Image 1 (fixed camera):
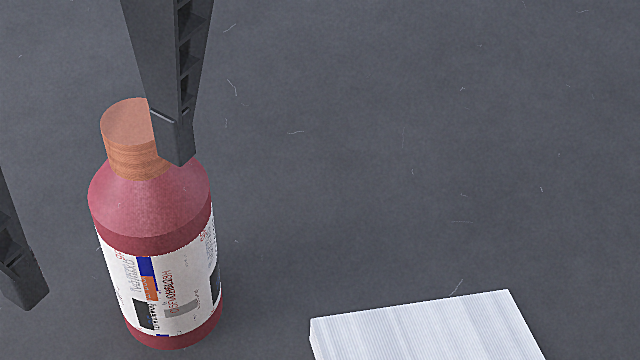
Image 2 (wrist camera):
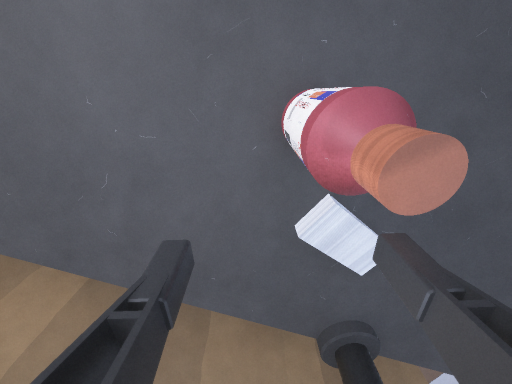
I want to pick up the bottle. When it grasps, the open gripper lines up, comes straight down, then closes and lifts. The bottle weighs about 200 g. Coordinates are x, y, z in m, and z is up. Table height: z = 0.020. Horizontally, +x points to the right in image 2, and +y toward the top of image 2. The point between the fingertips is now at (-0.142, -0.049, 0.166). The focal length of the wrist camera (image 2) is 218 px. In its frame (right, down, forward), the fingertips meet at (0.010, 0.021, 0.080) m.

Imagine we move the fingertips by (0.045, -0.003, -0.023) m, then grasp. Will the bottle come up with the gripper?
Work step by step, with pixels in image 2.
Open fingertips: (300, 224) and (441, 219)
Their height above the table: 0.123 m
Way in: clear.
Between the pads: nothing. They close 0.012 m to the side of it.
Answer: No.

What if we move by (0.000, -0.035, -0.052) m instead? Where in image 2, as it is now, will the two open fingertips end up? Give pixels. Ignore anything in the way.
(219, 241) and (321, 238)

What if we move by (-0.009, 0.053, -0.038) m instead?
(177, 92) and (335, 88)
